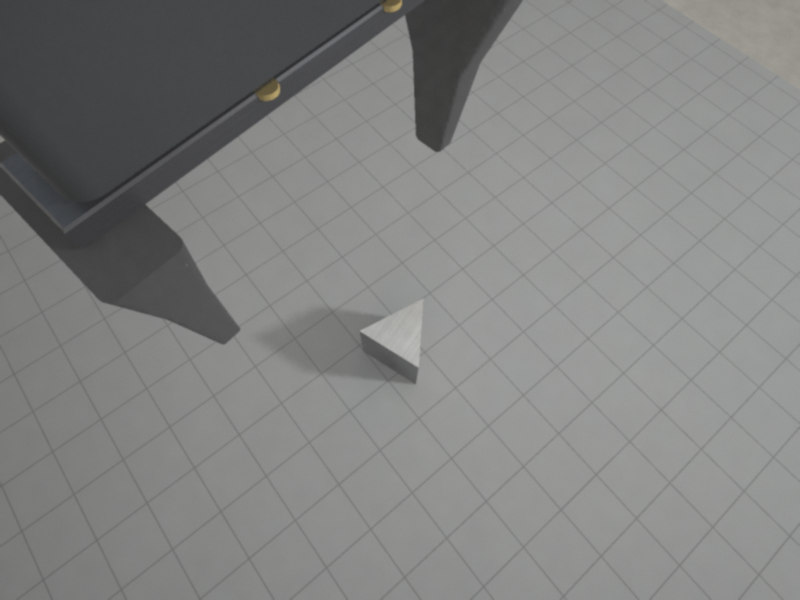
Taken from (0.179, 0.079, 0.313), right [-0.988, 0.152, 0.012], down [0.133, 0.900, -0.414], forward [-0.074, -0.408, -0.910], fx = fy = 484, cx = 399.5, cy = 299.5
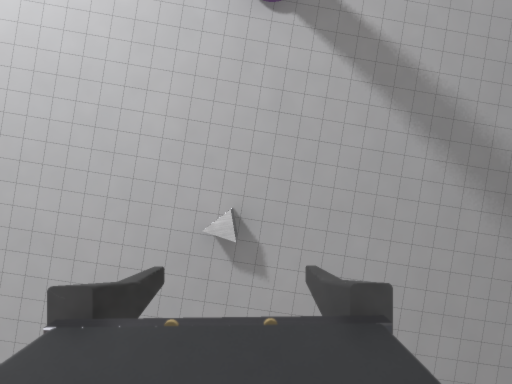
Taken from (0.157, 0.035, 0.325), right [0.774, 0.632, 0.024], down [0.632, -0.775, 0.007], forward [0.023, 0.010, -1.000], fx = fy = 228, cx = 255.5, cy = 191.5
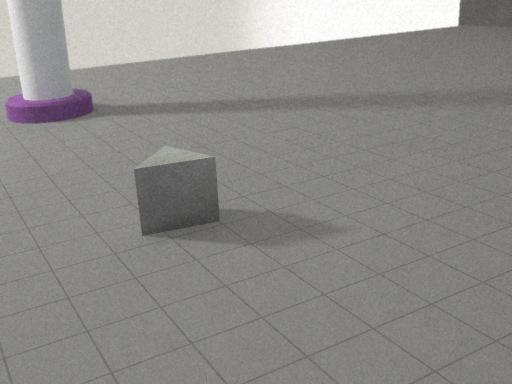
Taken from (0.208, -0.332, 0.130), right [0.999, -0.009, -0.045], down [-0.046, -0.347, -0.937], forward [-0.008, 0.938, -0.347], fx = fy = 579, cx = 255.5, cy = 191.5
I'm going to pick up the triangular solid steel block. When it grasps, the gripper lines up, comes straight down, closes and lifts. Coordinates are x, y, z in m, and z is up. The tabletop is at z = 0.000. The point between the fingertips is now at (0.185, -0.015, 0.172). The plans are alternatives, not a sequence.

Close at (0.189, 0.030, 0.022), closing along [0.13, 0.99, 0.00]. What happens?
A finger hits the triangular solid steel block on the way in.

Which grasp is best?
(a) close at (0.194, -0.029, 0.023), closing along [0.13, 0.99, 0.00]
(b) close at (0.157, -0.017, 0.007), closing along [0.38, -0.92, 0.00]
(b)

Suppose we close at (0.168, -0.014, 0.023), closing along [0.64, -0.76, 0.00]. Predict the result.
It's held firmly, and lifts cleanly.

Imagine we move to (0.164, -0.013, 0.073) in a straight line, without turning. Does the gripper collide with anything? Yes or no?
No

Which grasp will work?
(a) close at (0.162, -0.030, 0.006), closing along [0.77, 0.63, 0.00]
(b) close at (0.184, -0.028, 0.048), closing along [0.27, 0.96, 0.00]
(a)
